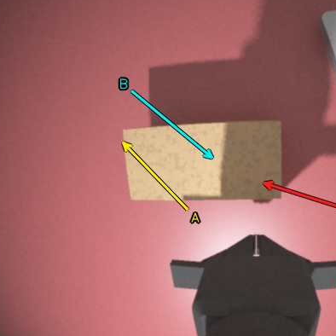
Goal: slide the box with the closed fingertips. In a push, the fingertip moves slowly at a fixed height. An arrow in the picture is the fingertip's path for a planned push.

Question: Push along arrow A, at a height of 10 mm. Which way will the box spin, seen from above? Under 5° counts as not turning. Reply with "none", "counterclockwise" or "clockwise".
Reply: clockwise
